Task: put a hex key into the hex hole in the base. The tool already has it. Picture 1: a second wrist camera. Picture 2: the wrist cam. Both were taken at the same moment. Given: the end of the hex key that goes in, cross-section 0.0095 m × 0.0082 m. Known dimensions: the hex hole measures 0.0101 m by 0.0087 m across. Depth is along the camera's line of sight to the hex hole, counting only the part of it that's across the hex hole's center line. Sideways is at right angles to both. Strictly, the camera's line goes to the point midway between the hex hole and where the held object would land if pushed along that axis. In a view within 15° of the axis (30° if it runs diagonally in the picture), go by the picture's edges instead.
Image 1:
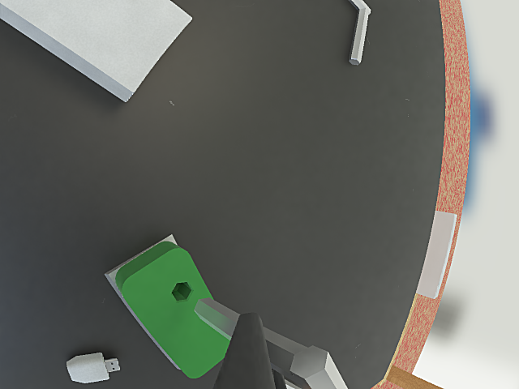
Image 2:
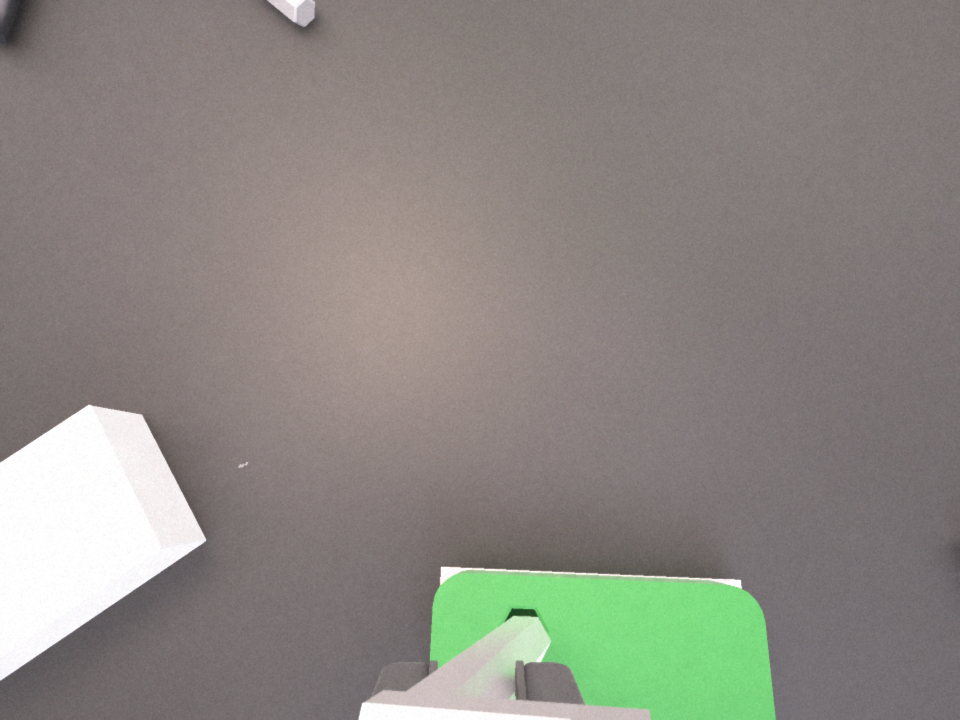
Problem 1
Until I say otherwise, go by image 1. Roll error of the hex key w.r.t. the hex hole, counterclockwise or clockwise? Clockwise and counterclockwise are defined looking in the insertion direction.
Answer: counterclockwise

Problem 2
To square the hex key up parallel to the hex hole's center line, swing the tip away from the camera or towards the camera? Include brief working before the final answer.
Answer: If it were straight, the hex key would be seen about 40° from end-on
It's seen about 30° from end-on
Its rear end leans 40 - 30 = 10° towards the camera, so its tip points away from the camera
Answer: towards

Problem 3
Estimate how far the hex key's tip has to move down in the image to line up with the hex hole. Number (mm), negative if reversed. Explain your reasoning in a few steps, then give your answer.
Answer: Tip at (204, 307), hex hole at (182, 291)
Gap along the axis ≈ 17.4 mm
Pushed straight in, it lands at (185, 291)
Its miss has a component of 1.9 px up in the image
Scale that way ≈ 2.17 px/mm
Offset = 1.9 / 2.17 = 0.9 mm
Answer: 0.9

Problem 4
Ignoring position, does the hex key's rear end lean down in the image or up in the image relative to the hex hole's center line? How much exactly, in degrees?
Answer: up, 3°

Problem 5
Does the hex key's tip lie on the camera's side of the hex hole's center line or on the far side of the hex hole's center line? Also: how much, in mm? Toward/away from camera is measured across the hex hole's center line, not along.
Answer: far side, 1.0 mm
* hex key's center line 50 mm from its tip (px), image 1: (287, 357)
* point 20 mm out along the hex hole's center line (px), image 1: (204, 310)
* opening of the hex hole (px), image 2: (523, 630)
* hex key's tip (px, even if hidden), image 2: (526, 639)
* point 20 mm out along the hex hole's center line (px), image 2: (522, 648)
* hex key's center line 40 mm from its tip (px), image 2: (473, 694)
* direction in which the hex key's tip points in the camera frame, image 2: [0.25, 0.29, 0.92]
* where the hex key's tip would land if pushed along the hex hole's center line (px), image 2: (526, 625)

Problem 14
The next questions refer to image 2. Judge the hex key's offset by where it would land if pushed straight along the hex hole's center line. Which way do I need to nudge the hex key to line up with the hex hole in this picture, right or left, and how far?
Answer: Left, 0.7 mm

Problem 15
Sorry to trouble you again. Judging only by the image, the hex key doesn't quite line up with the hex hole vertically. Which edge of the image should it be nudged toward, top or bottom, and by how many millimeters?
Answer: Bottom, 1.1 mm
